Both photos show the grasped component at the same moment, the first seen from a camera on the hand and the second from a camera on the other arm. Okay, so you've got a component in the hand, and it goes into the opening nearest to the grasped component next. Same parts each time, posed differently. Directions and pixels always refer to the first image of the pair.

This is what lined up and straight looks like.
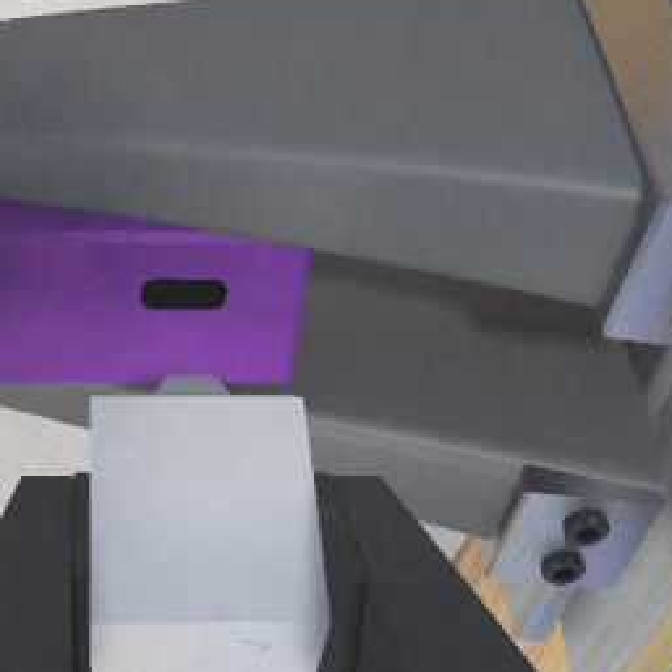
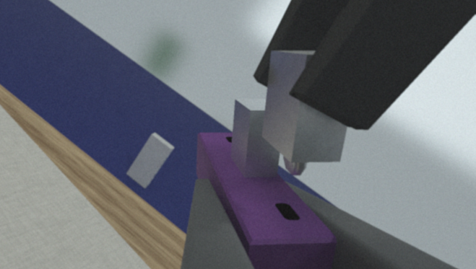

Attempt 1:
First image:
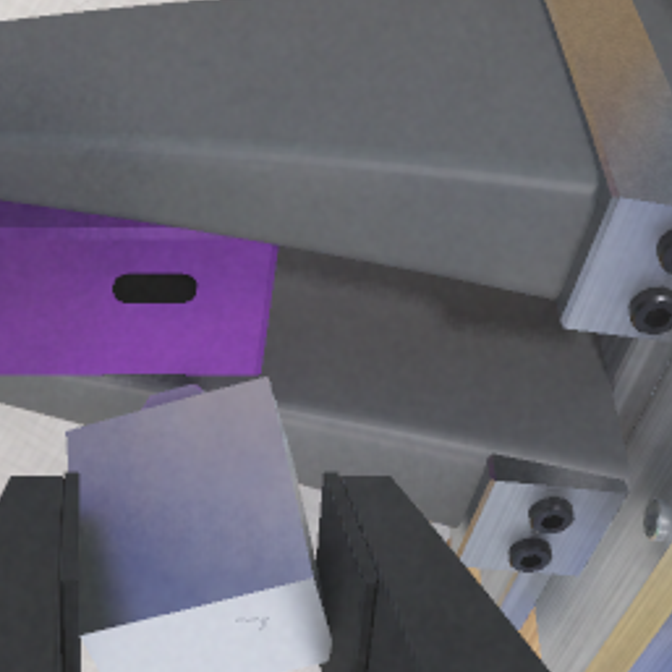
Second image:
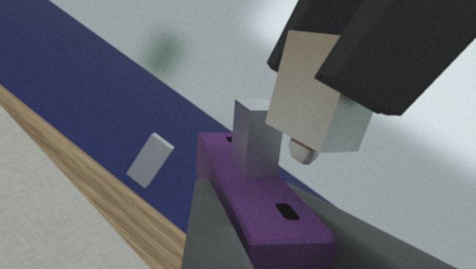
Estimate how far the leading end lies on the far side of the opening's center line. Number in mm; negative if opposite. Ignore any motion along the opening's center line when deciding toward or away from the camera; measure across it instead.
-0.6
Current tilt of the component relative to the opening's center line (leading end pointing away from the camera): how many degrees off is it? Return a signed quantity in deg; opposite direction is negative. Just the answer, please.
6
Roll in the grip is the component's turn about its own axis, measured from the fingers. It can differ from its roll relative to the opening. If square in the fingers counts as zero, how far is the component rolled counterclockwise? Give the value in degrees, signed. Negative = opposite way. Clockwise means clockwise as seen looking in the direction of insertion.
18
